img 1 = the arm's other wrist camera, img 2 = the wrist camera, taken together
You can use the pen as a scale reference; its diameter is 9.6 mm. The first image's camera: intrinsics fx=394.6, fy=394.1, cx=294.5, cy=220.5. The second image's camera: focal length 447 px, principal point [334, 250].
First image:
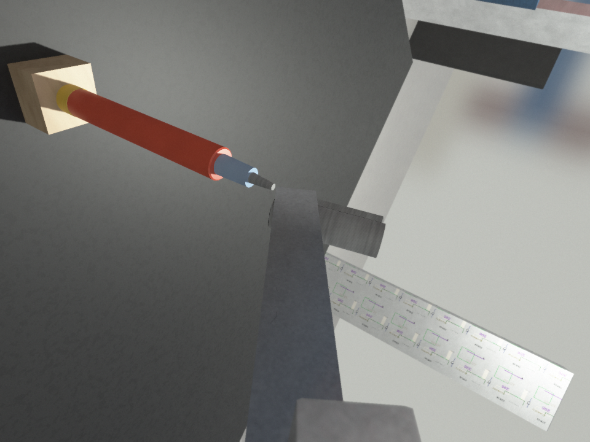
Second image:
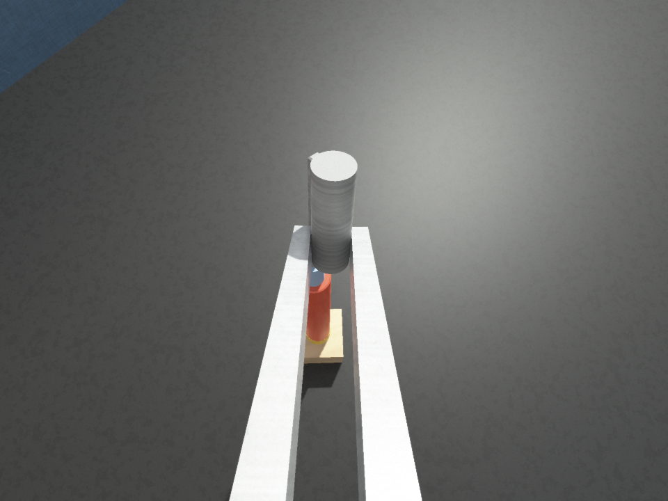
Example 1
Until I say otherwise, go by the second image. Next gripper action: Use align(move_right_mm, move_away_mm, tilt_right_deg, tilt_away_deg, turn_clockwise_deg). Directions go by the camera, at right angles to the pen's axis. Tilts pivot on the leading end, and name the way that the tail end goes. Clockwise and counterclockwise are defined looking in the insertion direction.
align(-6.8, 5.7, -2, -16, 0)
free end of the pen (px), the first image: [273, 187]
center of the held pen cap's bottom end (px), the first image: [273, 211]
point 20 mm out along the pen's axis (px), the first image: [315, 205]
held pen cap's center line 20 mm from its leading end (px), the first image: [321, 224]
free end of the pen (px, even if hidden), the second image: [311, 250]
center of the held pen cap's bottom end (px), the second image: [330, 259]
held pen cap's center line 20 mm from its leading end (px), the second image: [331, 221]
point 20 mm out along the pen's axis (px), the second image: [309, 227]
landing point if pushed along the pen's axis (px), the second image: [330, 264]
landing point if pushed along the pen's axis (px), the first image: [264, 207]

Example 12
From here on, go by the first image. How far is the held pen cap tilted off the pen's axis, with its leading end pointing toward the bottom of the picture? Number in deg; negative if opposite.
9

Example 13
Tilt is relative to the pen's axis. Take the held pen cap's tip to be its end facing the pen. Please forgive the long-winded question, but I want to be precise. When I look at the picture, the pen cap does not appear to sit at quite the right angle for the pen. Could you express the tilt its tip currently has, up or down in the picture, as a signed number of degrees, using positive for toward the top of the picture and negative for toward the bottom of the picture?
-9°

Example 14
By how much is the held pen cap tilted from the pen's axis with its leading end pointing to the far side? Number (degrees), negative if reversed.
-14

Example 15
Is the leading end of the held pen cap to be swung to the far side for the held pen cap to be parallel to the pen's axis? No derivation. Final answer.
yes
